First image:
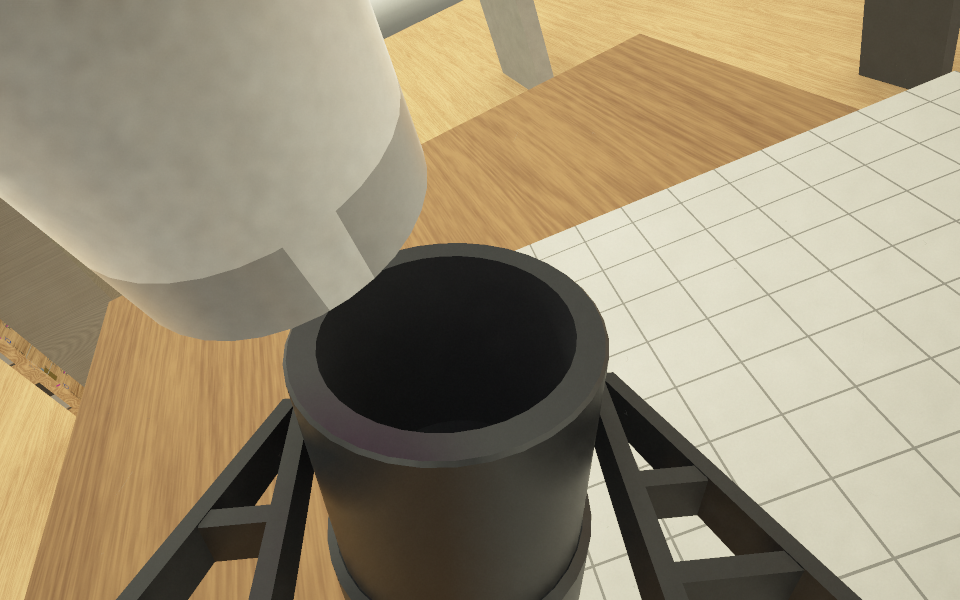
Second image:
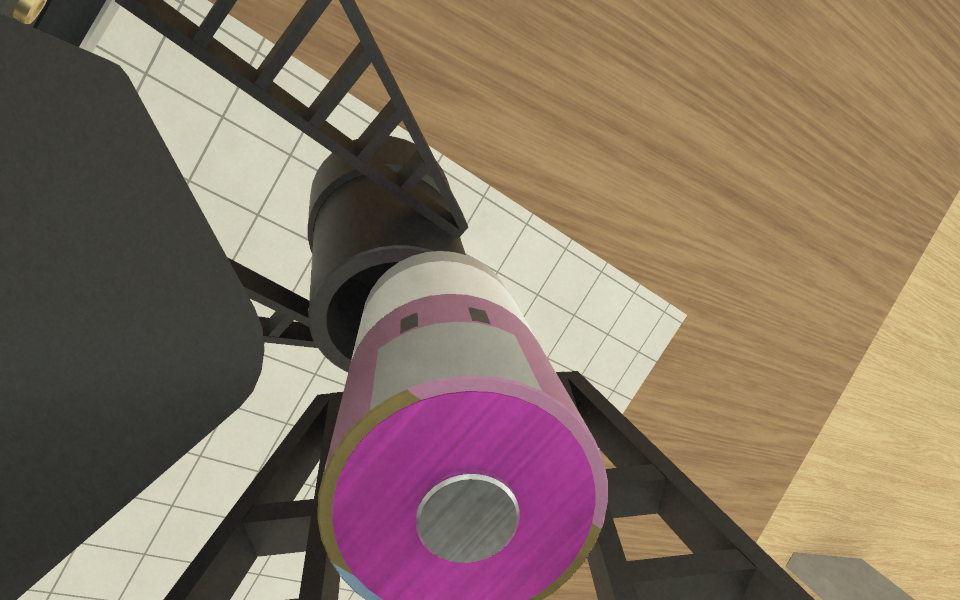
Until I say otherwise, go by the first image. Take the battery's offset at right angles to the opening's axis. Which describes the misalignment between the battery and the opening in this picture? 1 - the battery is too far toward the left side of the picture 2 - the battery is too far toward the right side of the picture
1
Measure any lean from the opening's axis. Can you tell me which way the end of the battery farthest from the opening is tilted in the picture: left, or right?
Left
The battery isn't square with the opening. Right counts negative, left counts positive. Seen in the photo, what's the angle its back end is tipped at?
14°
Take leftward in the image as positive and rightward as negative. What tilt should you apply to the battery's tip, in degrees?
14°
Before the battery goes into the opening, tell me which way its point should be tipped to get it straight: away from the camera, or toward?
Toward
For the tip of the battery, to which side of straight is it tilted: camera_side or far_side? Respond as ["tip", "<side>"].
["tip", "far_side"]
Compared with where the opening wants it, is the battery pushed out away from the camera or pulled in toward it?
Pulled in
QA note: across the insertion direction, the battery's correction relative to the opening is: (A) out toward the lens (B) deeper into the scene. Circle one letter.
B
